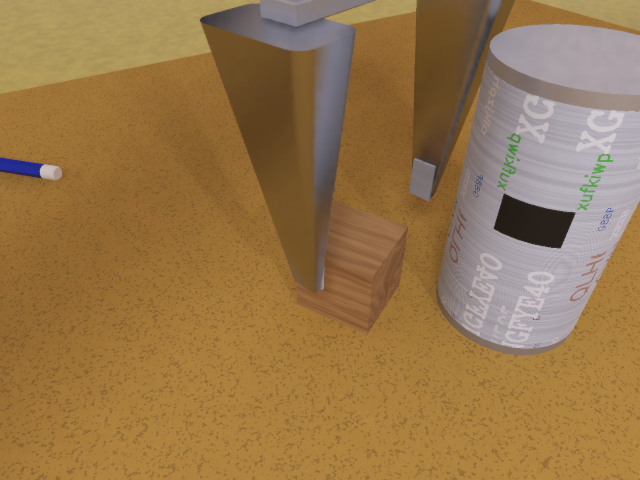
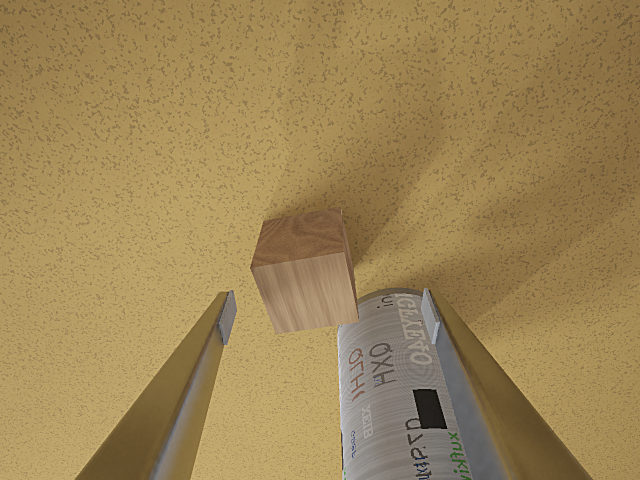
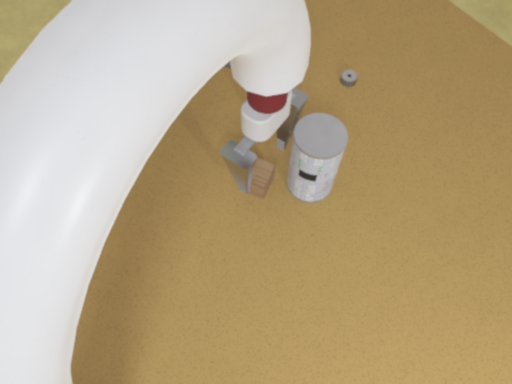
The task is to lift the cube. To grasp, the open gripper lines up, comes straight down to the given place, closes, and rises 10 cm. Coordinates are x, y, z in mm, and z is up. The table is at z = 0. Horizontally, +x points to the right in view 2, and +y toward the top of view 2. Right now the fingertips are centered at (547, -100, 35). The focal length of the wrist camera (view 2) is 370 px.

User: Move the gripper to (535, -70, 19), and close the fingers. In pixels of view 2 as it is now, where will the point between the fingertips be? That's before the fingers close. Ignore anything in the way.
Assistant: (302, 221)

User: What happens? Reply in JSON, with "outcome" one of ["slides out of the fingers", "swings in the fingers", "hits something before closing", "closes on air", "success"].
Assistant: {"outcome": "slides out of the fingers"}

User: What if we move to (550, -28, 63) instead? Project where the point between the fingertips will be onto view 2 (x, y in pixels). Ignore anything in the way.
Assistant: (343, 166)

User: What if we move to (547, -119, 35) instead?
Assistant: (327, 330)
